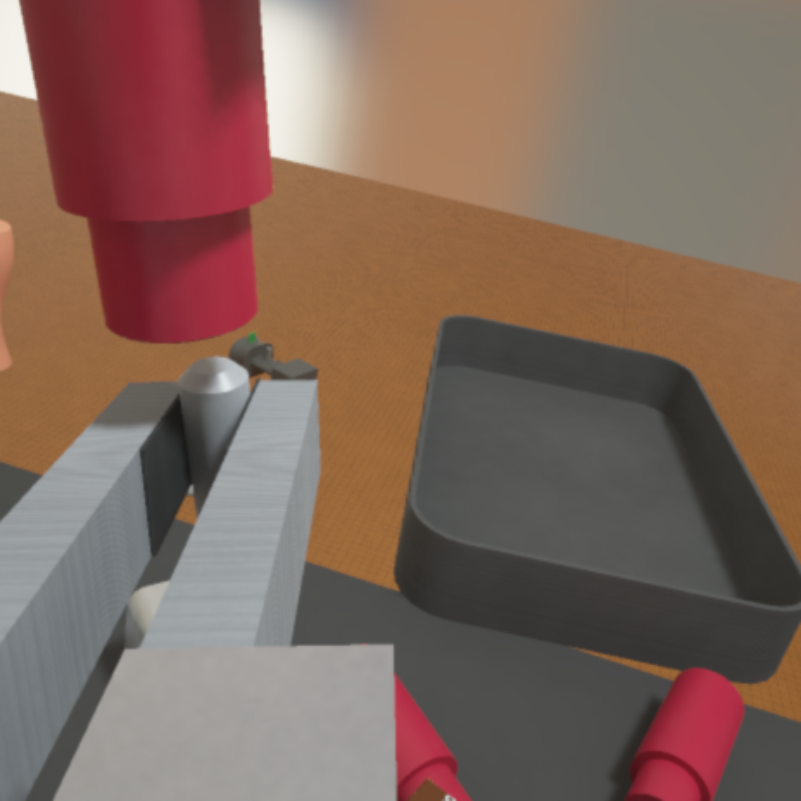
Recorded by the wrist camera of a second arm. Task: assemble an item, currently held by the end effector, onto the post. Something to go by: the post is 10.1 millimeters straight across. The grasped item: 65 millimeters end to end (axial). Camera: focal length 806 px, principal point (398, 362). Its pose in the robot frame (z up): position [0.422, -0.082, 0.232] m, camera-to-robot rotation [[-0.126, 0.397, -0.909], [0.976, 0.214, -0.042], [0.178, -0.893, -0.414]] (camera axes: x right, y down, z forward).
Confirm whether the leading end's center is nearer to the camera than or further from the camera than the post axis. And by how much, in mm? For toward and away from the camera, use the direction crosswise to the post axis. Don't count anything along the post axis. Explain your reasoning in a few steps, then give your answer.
Leading end at (183, 314), post at (212, 365)
Gap along the axis ≈ 10.2 mm
Pushed straight on, it lands at (191, 381)
Its miss has a component of 13.9 px nearer to the camera
Scale that way ≈ 3.02 px/mm
Offset = 13.9 / 3.02 = 4.6 mm
Answer: 4.6 mm nearer

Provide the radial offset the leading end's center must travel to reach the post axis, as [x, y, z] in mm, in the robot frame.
[-5.4, 1.0, 0.4]

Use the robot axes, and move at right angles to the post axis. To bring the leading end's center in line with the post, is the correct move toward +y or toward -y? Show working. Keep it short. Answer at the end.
Move to the right ≈ 3.1 mm, along [-0.38, 0.91, 0.18]
Move further from the camera ≈ 4.6 mm, along [-0.92, -0.38, -0.04]
y: 3.1 × 0.91 + 4.6 × -0.38 = 1.1 mm
Answer: +y

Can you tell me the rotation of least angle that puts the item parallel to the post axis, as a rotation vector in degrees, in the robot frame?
[0, 0, 0]

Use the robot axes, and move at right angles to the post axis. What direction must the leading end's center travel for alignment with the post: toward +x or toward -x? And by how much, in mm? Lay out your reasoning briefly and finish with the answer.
Move to the right ≈ 3.1 mm, along [-0.38, 0.91, 0.18]
Move further from the camera ≈ 4.6 mm, along [-0.92, -0.38, -0.04]
x: 3.1 × -0.38 + 4.6 × -0.92 = -5.4 mm
Answer: 5.4 mm -x

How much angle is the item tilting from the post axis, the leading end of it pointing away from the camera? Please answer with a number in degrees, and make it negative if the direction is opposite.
0

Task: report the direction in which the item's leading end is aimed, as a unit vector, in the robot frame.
[-0.03, 0.18, -0.98]

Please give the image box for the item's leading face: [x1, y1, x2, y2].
[105, 288, 258, 344]

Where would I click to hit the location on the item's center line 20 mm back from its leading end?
(164, 164)

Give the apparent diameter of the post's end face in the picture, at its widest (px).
42

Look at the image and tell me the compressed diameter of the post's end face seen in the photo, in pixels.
17

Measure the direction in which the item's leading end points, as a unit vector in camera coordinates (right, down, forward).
[0.00, 0.90, 0.43]

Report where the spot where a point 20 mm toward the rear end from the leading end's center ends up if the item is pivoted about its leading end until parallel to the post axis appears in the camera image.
(164, 164)

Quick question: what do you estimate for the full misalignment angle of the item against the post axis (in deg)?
0
